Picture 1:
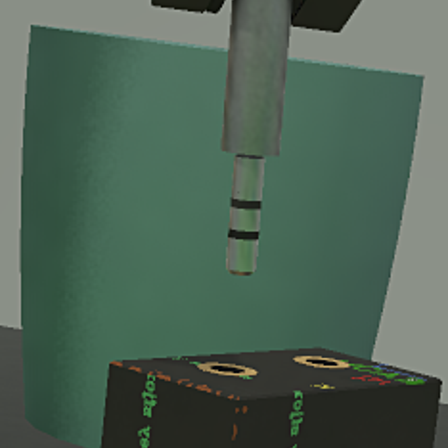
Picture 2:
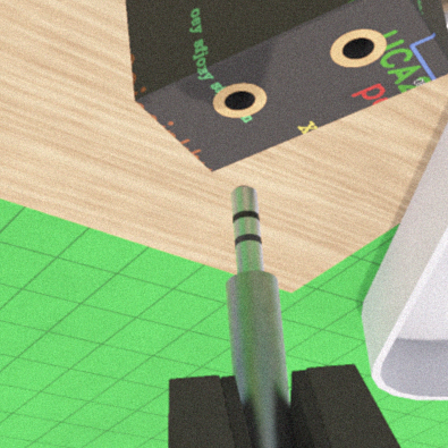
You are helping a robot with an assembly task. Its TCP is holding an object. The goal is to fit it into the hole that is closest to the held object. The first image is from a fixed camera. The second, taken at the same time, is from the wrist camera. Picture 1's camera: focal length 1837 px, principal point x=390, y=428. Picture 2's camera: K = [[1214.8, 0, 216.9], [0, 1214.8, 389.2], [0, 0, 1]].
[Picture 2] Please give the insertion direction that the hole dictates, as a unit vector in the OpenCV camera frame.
[-0.10, -0.91, 0.41]
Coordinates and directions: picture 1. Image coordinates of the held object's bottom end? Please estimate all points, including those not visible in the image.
x=240, y=273
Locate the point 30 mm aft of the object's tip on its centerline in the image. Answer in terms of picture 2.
x=262, y=398
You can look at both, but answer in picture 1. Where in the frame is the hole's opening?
x=227, y=369
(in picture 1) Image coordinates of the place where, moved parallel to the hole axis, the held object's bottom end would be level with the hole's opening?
x=229, y=375
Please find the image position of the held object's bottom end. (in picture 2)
x=243, y=190
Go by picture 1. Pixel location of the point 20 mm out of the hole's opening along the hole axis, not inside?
x=246, y=202
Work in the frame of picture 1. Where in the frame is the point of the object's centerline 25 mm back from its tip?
x=257, y=54
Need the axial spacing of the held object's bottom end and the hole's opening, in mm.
12.0 mm
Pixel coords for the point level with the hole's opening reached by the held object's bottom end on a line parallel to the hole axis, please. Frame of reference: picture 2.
x=233, y=116
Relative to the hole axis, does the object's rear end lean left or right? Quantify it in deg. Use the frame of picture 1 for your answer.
left, 1.8°
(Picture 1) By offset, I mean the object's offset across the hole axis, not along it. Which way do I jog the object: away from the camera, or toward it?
away
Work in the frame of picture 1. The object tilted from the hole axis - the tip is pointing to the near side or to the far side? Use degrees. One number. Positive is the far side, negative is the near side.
1.2
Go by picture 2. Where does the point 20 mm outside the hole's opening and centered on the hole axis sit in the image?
x=257, y=228
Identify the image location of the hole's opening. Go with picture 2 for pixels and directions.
x=239, y=100
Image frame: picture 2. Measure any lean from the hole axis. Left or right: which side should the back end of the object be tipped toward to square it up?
Right
